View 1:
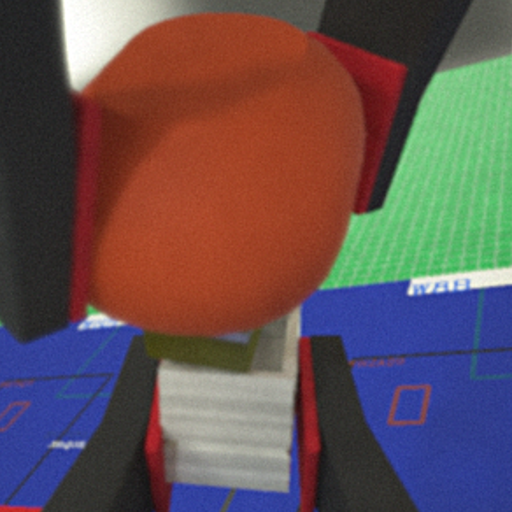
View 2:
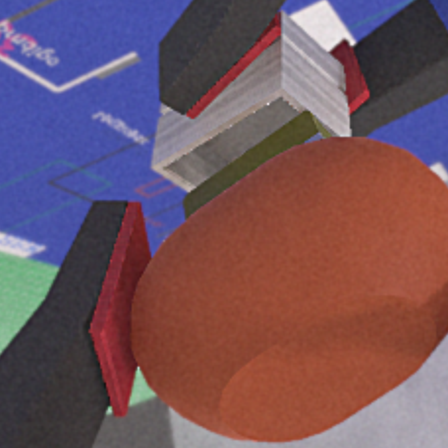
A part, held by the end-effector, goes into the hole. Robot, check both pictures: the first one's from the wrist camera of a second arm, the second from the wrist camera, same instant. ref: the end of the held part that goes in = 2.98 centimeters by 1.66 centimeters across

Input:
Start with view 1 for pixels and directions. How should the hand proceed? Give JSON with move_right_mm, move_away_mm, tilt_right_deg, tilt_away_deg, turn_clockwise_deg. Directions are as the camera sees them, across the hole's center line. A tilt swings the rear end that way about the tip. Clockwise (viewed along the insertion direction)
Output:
{"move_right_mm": 2.9, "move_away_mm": 2.2, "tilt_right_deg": 3, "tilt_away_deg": 16, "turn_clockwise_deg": -7}

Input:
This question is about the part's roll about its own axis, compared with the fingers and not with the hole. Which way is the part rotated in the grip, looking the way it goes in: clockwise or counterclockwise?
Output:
counterclockwise

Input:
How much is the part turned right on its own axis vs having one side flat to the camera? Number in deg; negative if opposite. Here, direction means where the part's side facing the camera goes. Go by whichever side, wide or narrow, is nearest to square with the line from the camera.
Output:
-18
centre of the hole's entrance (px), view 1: (239,319)
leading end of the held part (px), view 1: (223,303)
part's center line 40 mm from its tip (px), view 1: (208,93)
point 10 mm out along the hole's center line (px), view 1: (240,269)
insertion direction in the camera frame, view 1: [-0.02, 0.93, 0.38]
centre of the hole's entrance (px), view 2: (250,156)
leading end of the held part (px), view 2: (268,175)
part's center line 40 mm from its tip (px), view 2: (322,345)
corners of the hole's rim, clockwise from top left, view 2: (164,168), (280,98), (337,145), (224,207)
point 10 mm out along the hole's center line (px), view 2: (248,198)
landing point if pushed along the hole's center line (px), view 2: (268,157)
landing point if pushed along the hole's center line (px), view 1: (223,325)

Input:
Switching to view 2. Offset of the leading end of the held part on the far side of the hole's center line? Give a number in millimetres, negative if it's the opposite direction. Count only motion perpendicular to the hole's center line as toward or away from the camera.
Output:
0.2
